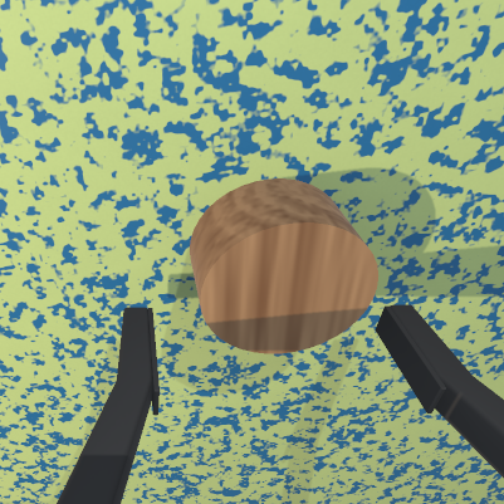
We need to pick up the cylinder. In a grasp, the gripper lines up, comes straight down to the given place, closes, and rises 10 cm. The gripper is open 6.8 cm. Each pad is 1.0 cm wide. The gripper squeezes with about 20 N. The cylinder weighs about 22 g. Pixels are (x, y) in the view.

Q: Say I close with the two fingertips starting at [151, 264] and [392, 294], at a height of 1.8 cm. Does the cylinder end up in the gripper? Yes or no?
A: Yes
